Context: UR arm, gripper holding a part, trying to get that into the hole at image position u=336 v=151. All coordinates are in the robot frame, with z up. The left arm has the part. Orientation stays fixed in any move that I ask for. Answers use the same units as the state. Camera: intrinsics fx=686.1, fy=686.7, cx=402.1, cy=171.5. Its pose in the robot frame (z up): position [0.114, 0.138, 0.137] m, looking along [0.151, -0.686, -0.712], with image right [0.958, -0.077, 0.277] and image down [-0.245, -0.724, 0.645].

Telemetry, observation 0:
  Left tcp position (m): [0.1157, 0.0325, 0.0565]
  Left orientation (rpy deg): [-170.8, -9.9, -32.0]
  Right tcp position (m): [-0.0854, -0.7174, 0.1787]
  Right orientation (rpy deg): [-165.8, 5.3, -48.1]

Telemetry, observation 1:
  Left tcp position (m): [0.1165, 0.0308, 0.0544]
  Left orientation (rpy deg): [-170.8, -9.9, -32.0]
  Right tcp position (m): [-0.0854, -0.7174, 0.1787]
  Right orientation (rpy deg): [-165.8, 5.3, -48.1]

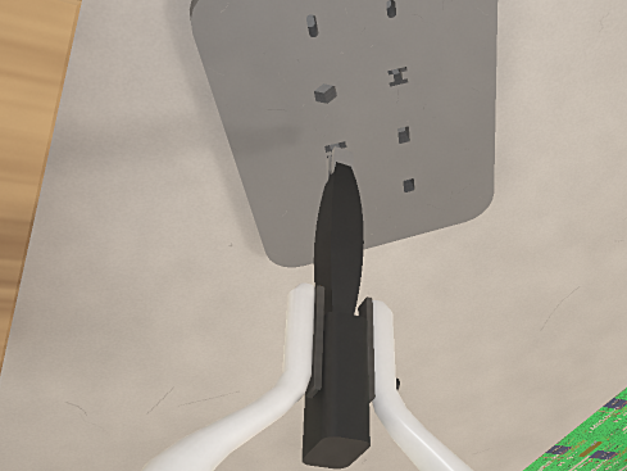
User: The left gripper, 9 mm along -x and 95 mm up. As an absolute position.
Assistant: [0.1075, 0.0308, 0.1494]
